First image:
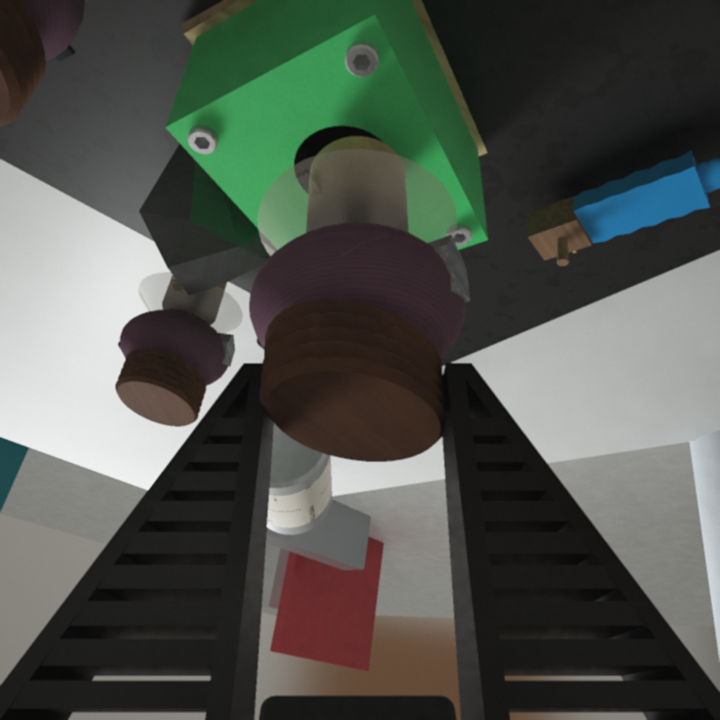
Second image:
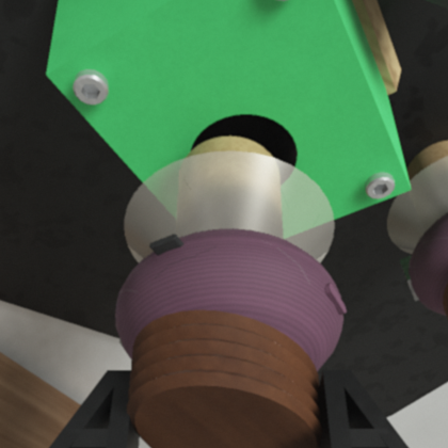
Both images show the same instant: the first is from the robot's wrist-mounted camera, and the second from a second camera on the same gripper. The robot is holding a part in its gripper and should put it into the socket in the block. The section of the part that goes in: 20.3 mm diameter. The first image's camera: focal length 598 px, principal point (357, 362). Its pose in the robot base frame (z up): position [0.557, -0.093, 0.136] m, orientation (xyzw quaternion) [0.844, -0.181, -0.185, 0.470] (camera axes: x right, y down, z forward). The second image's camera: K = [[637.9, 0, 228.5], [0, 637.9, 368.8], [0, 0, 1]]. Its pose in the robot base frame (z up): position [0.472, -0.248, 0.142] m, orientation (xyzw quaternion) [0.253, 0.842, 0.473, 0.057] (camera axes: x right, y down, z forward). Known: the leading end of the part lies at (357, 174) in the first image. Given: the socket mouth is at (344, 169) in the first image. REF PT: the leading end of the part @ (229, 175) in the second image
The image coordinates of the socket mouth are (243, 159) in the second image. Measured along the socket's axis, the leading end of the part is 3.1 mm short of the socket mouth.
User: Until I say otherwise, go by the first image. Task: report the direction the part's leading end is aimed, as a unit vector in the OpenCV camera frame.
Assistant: [0.00, -0.85, 0.52]
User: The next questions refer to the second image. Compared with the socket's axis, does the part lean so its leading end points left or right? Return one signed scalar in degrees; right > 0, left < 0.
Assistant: 2
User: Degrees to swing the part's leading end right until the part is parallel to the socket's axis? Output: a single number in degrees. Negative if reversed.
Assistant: -2
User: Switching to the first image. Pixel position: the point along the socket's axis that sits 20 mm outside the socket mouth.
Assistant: (339, 236)
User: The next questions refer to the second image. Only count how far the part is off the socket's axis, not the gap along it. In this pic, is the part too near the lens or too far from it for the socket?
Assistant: Too far
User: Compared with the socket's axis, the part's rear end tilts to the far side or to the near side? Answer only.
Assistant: Near side
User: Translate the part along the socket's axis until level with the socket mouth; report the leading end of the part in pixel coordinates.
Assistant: (228, 165)
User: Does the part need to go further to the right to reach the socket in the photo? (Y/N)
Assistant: Y
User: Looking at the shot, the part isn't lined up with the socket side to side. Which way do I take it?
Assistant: Right
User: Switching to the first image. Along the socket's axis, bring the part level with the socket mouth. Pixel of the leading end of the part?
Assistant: (357, 164)
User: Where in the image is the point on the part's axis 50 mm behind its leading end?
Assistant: (357, 377)
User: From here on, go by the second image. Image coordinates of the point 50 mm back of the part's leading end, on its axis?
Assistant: (229, 391)
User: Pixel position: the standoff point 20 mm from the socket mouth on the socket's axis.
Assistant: (248, 234)
